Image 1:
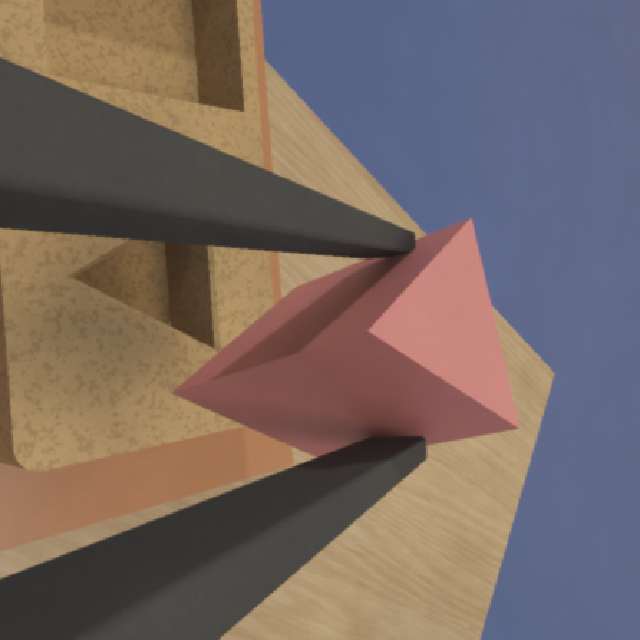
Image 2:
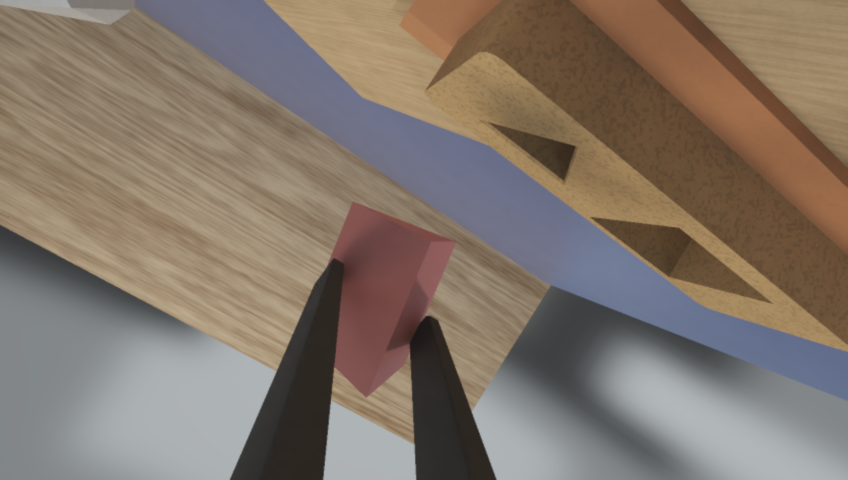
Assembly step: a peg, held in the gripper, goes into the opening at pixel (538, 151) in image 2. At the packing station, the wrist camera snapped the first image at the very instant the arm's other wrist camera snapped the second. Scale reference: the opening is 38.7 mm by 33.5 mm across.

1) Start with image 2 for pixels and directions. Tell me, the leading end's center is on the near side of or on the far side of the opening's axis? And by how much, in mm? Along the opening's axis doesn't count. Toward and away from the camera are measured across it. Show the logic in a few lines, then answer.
Image 2: leading end at (413, 227), opening at (538, 151)
Image 1: leading end at (271, 379), opening at (170, 275)
Let g be the gap along the axis, d the offset away from image 2's camera, and s the offset to the right in image 2
s ≈ -20.9 mm
In image 2 it looks 38.7 mm out along the axis: 0.95 g + 0.3 d + 0.02 s = 38.7
In image 1 it looks 15.0 mm out along the axis: 0.49 g + 0.85 d - 0.18 s = 15.0
Solving: g = 45.2 mm, d = -12.9 mm
So: 12.9 mm to the near side
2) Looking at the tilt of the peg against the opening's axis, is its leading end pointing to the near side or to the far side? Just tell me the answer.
near side
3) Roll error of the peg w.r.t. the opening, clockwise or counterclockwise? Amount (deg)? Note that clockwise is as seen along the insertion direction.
1° clockwise
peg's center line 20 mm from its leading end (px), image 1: (342, 358)
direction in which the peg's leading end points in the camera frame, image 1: [-0.80, 0.26, 0.54]
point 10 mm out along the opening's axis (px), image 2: (522, 176)
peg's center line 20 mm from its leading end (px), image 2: (389, 286)
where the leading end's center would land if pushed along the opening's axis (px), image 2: (491, 106)
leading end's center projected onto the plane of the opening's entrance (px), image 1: (154, 375)
